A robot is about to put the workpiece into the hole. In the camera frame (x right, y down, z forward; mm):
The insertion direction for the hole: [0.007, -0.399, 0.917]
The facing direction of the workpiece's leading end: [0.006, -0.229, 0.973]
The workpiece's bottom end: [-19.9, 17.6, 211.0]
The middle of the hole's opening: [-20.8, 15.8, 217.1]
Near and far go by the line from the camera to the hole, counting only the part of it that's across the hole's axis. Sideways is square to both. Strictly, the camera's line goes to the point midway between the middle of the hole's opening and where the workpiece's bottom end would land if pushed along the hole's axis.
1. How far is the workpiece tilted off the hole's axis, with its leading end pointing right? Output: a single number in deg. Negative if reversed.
2
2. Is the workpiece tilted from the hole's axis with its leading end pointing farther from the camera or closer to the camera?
farther
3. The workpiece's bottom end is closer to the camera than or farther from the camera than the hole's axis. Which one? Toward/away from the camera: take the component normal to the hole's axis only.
closer
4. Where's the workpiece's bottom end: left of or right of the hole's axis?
right
